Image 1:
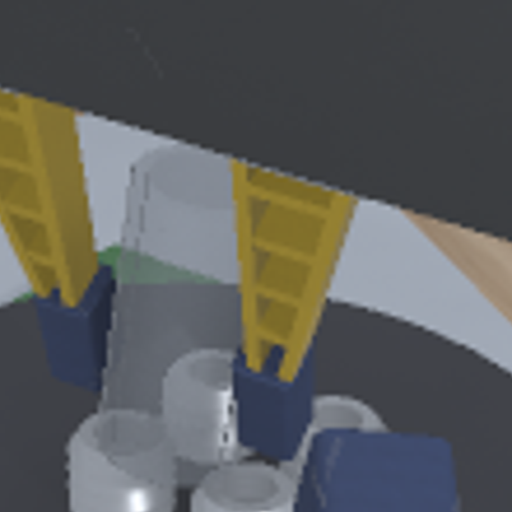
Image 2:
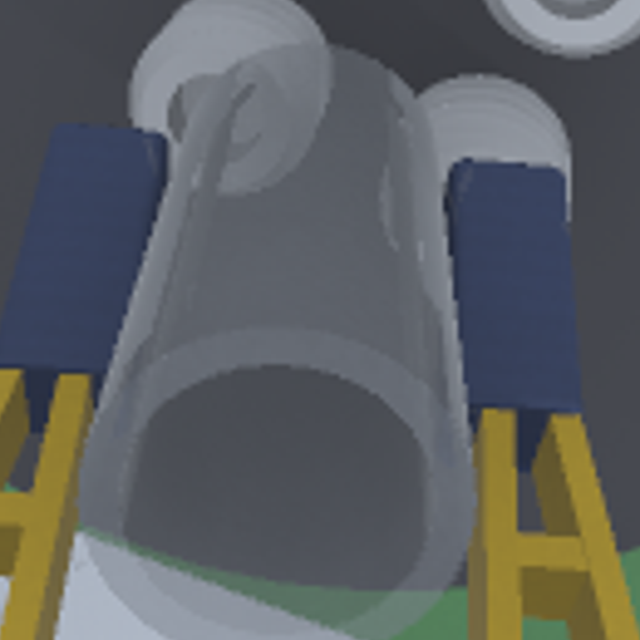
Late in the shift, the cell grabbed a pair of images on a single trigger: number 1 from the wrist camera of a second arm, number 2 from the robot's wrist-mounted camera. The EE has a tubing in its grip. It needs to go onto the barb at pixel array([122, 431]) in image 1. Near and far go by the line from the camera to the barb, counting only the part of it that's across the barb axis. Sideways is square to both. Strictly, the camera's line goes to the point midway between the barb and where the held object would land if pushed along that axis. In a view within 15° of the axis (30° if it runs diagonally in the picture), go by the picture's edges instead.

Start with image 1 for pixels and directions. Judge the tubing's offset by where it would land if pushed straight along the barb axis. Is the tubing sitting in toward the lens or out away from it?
in
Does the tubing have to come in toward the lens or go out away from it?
out
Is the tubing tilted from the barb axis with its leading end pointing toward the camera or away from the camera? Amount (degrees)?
Away, 3 degrees
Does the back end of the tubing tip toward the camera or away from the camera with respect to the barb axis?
Toward
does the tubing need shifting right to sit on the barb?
no
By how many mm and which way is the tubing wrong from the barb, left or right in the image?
7.4 mm right
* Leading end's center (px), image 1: [168, 443]
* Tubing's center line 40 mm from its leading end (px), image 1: [201, 222]
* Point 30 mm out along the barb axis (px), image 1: [121, 266]
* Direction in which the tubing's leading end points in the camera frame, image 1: [-0.11, 0.88, 0.45]
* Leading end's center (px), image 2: [309, 162]
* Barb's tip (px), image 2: [214, 119]
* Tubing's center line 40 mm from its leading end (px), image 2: [284, 428]
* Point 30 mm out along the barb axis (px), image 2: [117, 280]
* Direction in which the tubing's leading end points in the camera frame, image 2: [-0.01, -0.28, 0.96]
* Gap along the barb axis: 1.5 mm
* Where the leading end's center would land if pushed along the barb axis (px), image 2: [312, 155]
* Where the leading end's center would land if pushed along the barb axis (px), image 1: [168, 451]
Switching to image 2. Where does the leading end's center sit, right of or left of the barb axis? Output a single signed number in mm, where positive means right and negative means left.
+9.3
